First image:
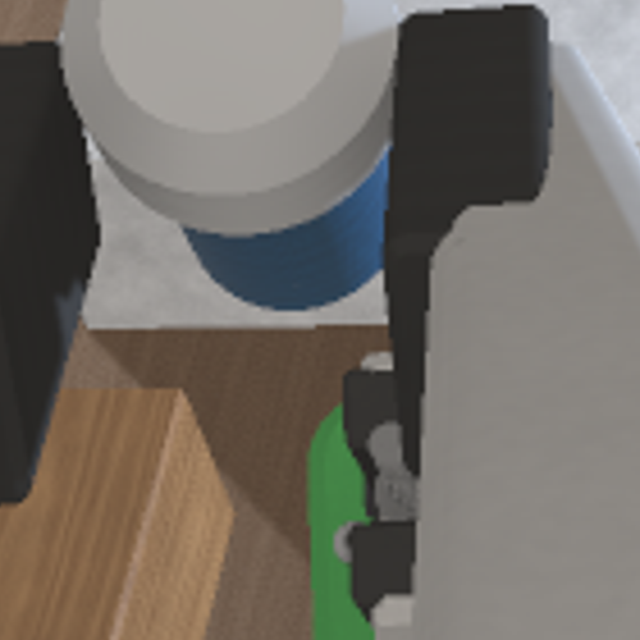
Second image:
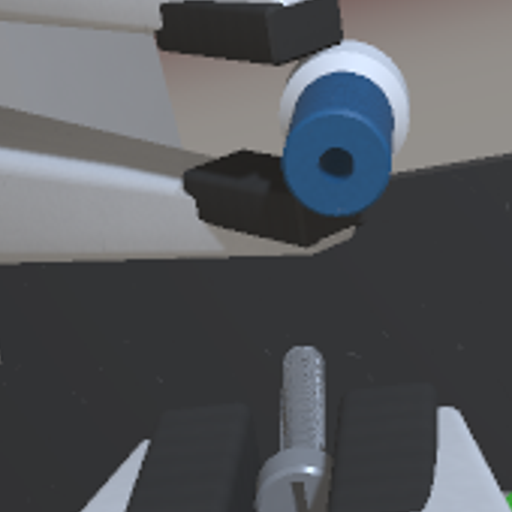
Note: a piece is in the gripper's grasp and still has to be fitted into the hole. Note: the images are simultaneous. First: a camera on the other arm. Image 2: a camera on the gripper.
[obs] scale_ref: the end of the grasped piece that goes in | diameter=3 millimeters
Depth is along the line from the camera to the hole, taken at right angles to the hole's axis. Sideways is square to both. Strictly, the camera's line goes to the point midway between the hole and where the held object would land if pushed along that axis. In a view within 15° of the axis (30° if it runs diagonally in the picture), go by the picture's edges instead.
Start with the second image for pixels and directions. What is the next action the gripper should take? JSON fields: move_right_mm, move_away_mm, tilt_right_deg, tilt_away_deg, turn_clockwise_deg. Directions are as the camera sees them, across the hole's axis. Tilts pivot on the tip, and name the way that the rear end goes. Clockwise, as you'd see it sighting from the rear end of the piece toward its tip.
{"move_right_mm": 0.1, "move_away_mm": 0.2, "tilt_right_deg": -3, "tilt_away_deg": 1, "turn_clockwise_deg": 0}
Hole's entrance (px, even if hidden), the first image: [295, 207]
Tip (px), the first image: [390, 443]
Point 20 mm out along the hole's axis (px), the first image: [339, 321]
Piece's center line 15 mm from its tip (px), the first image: [407, 479]
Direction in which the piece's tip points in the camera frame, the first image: [-0.10, -0.21, -0.97]
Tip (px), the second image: [303, 363]
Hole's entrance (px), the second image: [336, 165]
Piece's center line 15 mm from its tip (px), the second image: [302, 453]
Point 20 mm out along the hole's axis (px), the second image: [325, 233]
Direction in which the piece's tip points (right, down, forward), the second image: [-0.02, -0.49, 0.87]
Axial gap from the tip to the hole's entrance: 49 mm
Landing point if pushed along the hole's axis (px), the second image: [335, 162]
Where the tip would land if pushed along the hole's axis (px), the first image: [300, 207]
